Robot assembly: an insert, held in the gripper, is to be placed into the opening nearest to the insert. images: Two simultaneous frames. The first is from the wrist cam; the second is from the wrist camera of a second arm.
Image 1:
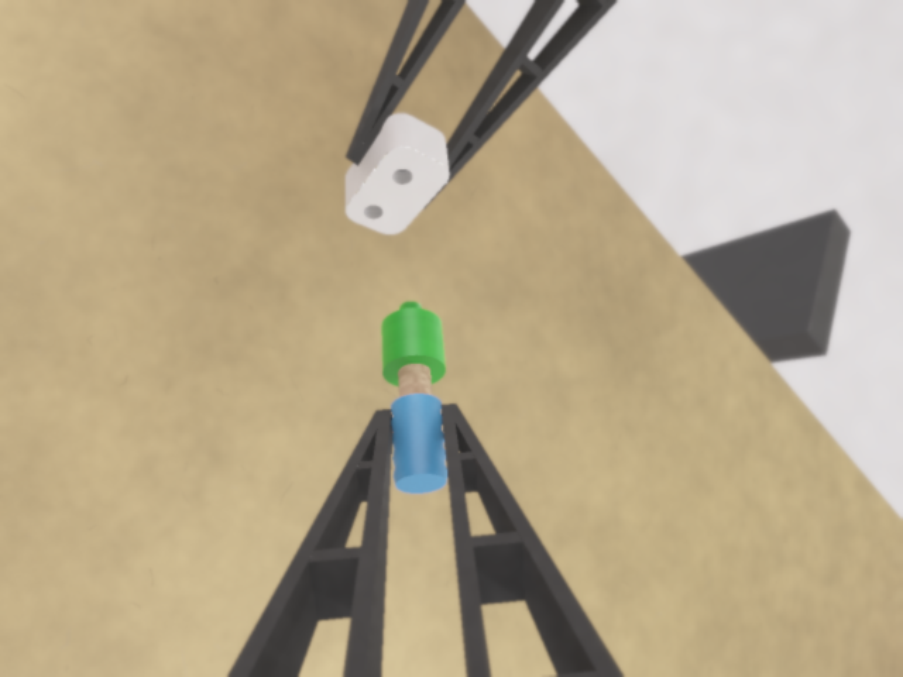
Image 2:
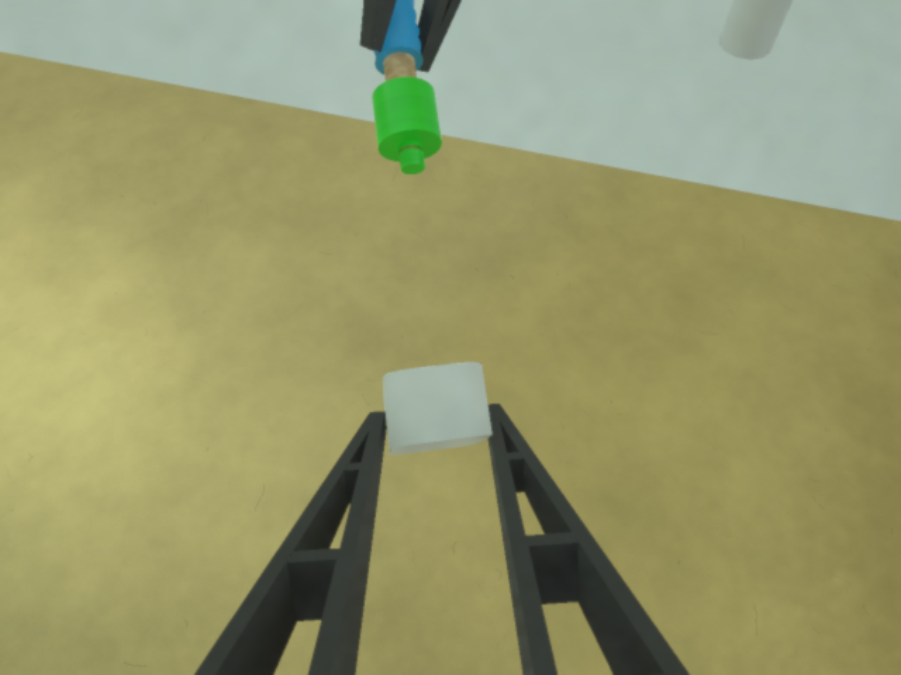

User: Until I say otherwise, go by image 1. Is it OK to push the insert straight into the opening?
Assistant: Yes. It's lined up and straight, so guide it straight in.
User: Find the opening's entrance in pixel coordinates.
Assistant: [402, 176]
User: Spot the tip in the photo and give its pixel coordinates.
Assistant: [410, 307]
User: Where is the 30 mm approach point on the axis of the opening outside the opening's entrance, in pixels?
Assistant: [406, 247]
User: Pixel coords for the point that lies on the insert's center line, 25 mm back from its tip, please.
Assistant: [415, 387]
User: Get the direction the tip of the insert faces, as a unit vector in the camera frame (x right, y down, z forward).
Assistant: [-0.09, -0.82, 0.57]
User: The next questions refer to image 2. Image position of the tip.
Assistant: [413, 169]
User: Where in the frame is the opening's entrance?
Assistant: [440, 373]
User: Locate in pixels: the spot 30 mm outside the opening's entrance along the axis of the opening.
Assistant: [424, 251]
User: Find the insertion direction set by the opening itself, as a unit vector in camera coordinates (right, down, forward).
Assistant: [0.14, 0.97, -0.22]
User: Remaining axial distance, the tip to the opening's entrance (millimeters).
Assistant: 51.6 mm
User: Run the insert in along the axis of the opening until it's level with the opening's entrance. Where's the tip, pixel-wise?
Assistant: [440, 373]
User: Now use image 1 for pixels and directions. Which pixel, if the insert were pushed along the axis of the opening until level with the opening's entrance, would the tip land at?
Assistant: [402, 176]
